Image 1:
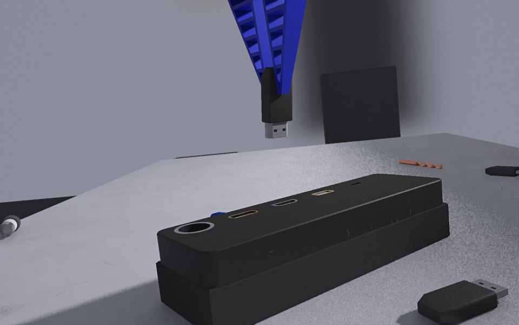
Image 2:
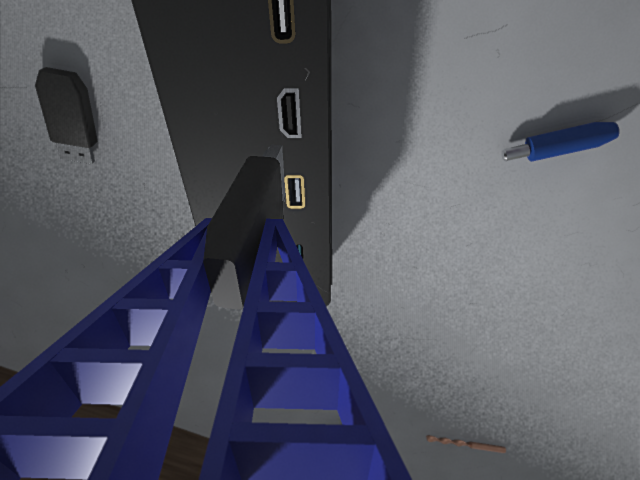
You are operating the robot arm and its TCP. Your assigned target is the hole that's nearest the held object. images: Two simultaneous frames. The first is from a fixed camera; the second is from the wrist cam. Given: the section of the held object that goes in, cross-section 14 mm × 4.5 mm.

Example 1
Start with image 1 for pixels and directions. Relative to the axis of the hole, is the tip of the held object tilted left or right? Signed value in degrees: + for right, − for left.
-5.0

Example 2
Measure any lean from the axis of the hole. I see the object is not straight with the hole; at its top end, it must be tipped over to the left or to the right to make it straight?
It must be tipped to the left.

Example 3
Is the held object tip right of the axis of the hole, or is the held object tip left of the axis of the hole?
Left

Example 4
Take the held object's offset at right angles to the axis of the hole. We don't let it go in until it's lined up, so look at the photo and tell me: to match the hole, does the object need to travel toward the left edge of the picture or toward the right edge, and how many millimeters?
Toward the right edge, 1.0 mm

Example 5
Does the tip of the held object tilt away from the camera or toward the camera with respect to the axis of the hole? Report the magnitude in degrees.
Away, 4.9°

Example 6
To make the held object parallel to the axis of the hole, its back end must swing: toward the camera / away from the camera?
Away

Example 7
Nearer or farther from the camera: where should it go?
farther

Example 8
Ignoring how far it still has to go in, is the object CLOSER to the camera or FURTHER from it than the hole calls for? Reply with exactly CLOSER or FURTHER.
CLOSER
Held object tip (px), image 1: (277, 137)
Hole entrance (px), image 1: (285, 202)
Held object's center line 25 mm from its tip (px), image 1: (276, 92)
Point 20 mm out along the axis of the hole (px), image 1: (282, 169)
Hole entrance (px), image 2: (289, 114)
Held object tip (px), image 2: (275, 169)
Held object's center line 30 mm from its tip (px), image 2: (239, 250)
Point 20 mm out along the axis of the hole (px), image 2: (283, 141)
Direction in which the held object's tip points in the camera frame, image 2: [0.14, -0.65, 0.75]
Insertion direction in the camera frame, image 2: [0.02, -0.64, 0.77]
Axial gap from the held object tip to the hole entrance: 38.7 mm
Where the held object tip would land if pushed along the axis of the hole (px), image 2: (288, 110)
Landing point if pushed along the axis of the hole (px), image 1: (284, 203)
